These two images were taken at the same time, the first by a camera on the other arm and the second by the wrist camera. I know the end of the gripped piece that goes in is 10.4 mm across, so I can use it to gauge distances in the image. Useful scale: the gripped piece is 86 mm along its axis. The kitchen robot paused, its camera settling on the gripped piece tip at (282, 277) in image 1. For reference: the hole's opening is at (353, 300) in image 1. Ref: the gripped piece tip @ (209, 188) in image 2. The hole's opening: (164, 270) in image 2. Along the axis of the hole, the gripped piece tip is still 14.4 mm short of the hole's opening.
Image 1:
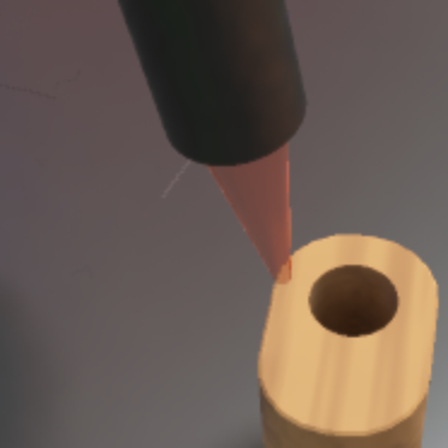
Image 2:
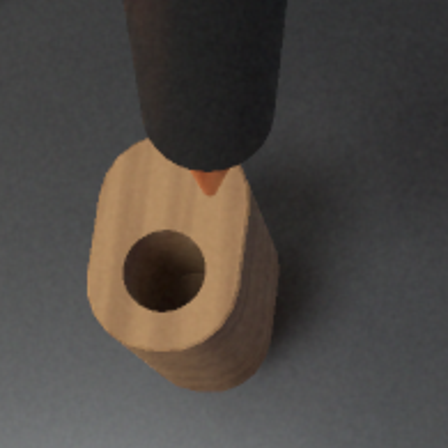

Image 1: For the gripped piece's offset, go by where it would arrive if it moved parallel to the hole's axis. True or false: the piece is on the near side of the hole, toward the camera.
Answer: True

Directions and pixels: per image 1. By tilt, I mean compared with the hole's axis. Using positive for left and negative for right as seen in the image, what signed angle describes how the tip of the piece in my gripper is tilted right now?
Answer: -8.3°

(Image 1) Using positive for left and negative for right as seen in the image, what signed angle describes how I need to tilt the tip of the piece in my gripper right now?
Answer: 8.3°
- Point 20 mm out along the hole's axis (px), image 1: (357, 201)
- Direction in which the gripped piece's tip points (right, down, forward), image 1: [0.14, 0.57, 0.81]
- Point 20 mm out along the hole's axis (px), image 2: (134, 235)
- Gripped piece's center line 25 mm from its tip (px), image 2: (208, 120)
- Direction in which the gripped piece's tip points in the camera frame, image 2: [0.01, 0.25, 0.97]
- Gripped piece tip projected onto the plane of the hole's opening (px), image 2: (225, 217)
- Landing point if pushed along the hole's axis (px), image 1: (285, 345)
